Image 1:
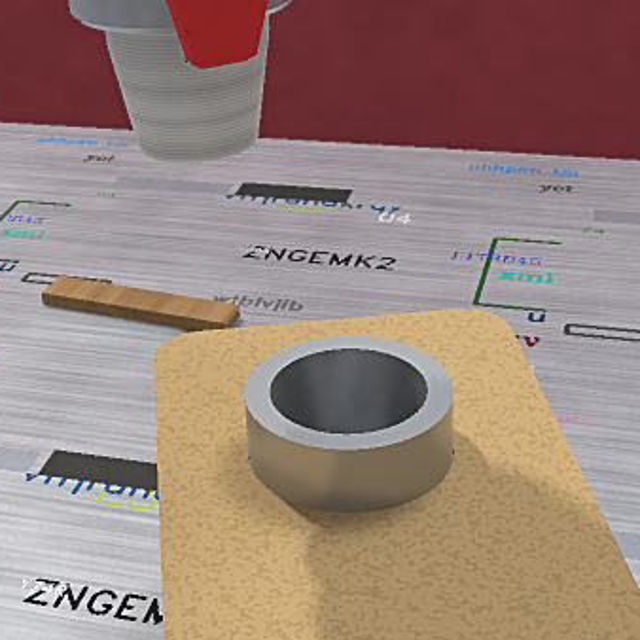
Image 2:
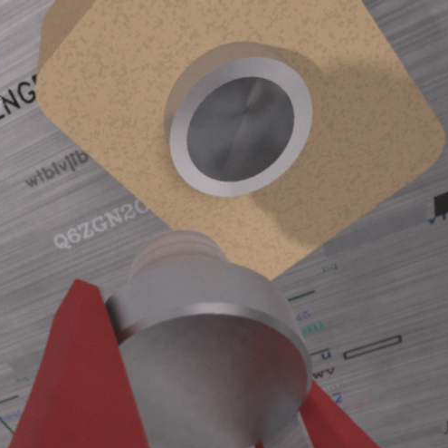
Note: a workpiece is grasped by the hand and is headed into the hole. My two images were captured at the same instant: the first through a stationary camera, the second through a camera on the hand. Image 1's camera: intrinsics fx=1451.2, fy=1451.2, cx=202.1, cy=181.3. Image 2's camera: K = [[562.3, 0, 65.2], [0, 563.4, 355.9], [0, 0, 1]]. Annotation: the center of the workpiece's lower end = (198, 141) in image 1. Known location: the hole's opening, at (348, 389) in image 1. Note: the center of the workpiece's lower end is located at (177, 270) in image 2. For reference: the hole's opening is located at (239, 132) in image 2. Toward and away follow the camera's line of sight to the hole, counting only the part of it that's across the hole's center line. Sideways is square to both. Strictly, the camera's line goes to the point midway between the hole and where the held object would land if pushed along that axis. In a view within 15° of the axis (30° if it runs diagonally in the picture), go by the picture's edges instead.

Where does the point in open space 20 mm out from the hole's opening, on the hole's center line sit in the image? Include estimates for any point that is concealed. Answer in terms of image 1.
(344, 278)
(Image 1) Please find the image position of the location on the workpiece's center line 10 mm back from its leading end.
(192, 78)
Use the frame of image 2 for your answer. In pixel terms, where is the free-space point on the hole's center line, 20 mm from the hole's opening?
(260, 171)
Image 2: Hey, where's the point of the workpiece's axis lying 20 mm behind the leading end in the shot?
(188, 335)
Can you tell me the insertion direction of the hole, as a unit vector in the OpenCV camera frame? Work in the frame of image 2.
[0.00, -0.69, 0.72]
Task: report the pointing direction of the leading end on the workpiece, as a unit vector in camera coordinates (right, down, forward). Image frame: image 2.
[0.05, -0.68, 0.74]
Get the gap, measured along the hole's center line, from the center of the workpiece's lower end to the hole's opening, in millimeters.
42
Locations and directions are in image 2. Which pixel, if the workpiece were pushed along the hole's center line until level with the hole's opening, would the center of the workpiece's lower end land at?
(153, 173)
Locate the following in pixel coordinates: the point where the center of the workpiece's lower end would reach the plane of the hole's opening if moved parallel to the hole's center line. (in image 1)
(216, 375)
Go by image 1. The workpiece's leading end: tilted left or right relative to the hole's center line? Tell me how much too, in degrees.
1 degree right
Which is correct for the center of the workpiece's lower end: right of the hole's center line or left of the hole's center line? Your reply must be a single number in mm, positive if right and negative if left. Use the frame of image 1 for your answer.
-21
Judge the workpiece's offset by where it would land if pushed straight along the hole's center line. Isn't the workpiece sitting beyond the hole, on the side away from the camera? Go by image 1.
Yes
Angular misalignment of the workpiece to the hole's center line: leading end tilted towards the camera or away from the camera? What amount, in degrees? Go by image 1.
3 degrees towards
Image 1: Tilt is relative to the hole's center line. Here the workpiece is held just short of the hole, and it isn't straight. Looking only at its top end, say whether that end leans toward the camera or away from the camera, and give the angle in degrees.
Away from the camera, 3°
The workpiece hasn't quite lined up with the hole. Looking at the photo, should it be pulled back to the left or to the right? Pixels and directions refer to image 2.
It should be pulled back to the right.
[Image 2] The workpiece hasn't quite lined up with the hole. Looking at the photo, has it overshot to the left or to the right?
It has overshot to the left.
